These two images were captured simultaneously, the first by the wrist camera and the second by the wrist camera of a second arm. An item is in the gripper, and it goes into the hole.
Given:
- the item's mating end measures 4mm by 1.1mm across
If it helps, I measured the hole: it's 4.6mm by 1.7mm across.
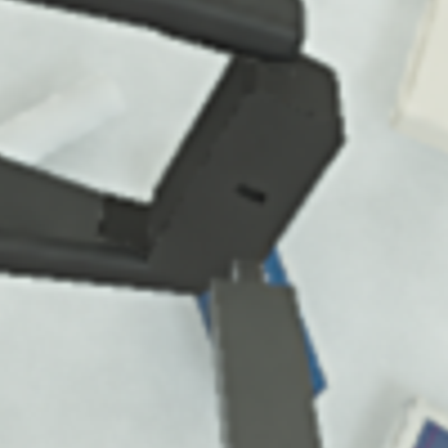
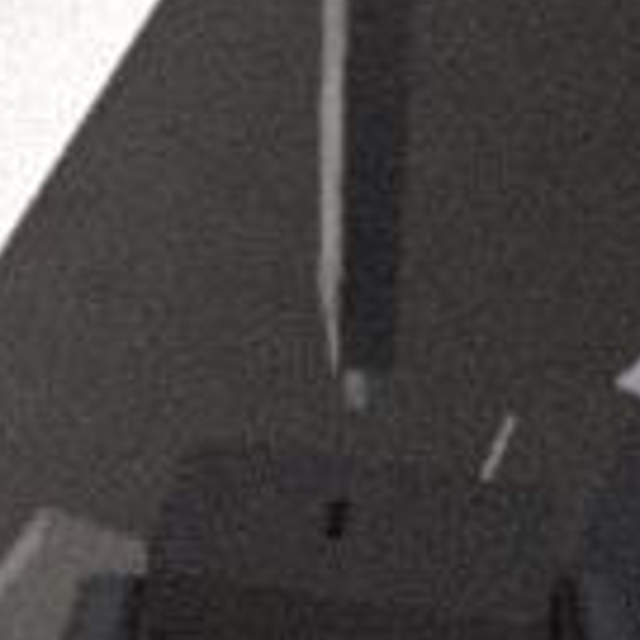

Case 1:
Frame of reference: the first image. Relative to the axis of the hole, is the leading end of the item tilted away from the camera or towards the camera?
Towards
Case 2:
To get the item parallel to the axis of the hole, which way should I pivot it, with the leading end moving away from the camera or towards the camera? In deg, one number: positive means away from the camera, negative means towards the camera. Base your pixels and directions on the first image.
2
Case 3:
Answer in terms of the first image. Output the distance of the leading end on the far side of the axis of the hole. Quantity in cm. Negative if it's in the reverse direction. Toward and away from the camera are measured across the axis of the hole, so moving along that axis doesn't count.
0.12
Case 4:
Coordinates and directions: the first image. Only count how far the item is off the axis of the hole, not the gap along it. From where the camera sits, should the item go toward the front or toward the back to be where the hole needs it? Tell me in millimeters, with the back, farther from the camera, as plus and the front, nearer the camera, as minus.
-1.2 mm
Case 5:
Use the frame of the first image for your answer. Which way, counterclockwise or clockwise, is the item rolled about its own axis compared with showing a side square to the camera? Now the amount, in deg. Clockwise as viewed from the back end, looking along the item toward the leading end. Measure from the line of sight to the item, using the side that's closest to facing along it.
Can't tell exactly from this view: probably between 31° clockwise and 11° counterclockwise. A closer look or another angle would help.
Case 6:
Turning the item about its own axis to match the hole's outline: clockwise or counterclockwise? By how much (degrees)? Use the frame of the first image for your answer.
Can't tell exactly from this view: probably between 31° clockwise and 3° clockwise. I'd look again from closer, or from another side.
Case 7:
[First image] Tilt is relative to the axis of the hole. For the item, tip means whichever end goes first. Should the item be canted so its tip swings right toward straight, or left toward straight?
Right
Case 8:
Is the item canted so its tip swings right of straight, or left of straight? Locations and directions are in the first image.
Left
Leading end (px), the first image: (248, 264)
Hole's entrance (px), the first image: (251, 194)
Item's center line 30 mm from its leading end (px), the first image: (271, 443)
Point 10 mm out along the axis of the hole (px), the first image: (252, 239)
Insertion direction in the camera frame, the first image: [-0.05, -0.64, 0.77]
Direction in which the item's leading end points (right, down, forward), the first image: [-0.12, -0.67, 0.74]
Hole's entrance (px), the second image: (336, 518)
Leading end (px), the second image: (354, 392)
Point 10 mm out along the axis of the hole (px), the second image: (336, 427)
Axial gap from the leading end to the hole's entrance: 1.37 cm
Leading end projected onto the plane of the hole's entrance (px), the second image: (353, 520)
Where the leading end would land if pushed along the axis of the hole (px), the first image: (247, 201)
